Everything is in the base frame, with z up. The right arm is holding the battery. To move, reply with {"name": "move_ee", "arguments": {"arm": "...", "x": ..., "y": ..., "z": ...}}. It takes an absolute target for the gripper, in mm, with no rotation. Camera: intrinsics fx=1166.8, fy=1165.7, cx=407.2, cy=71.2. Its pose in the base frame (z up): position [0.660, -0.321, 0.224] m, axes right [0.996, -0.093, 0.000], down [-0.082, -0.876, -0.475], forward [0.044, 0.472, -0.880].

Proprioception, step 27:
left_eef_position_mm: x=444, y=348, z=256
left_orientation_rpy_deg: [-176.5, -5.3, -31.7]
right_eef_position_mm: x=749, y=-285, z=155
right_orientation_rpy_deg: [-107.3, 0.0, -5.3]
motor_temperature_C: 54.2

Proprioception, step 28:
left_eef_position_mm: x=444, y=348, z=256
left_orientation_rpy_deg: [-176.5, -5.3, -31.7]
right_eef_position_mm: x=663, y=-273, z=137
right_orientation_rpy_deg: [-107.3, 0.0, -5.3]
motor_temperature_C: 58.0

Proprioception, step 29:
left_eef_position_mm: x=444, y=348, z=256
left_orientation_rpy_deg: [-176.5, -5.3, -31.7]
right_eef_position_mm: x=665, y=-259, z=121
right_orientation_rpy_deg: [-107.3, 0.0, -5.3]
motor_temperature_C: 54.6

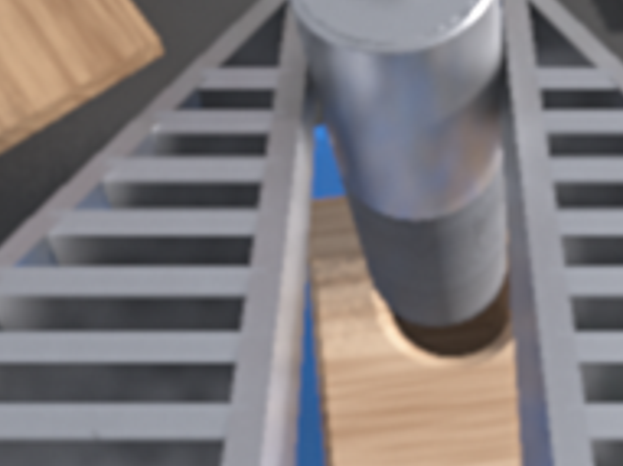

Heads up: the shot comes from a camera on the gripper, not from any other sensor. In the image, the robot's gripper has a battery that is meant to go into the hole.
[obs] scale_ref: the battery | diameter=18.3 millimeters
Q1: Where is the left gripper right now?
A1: x=444, y=348, z=256
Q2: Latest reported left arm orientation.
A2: [-176.5, -5.3, -31.7]
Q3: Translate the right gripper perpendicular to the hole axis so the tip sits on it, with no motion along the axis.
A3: {"name": "move_ee", "arguments": {"arm": "right", "x": 668, "y": -255, "z": 121}}
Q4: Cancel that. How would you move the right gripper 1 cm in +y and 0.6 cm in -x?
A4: {"name": "move_ee", "arguments": {"arm": "right", "x": 659, "y": -249, "z": 121}}
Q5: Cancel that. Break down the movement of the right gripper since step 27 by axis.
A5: x=-84, y=26, z=-34
